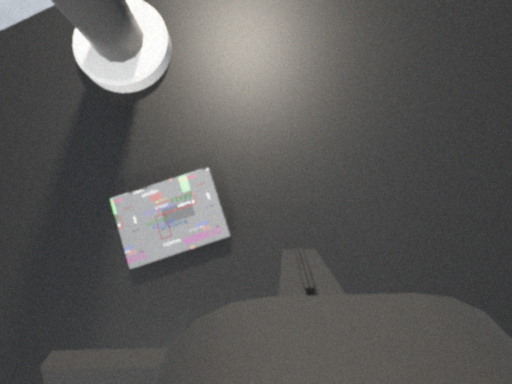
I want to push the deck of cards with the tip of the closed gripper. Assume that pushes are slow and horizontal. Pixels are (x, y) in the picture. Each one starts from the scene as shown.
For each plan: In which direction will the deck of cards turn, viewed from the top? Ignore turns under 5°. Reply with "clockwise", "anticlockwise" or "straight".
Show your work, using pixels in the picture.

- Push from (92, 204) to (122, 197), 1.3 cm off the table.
Center of mass: (171, 217)
Looking along the push, its line passes 2.9 cm left of the center of mass.
Pushing on the left turns it clockwise.
Answer: clockwise

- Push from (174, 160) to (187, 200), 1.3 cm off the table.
Center of mass: (171, 217)
Looking along the push, its line passes 1.8 cm left of the center of mass.
Pushing on the left turns it clockwise.
Answer: clockwise

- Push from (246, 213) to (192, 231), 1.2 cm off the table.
Center of mass: (171, 217)
Looking along the push, its line passes 1.8 cm left of the center of mass.
Pushing on the left turns it clockwise.
Answer: clockwise

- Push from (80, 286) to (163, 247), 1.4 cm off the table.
Center of mass: (171, 217)
Looking along the push, its line passes 2.2 cm right of the center of mass.
Pushing on the right turns it counterclockwise.
Answer: anticlockwise

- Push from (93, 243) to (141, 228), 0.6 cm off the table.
Center of mass: (171, 217)
The line of the push goes through the center of mass.
That leaves almost no lever to turn it.
Answer: straight

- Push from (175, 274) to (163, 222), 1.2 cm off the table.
Center of mass: (171, 217)
Looking along the push, its line passes 0.8 cm left of the center of mass.
Pushing on the left turns it clockwise.
Answer: clockwise

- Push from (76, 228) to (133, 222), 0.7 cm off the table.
Center of mass: (171, 217)
The line of the push goes through the center of mass.
That leaves almost no lever to turn it.
Answer: straight

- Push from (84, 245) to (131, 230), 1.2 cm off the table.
Center of mass: (171, 217)
The line of the push goes through the center of mass.
That leaves almost no lever to turn it.
Answer: straight
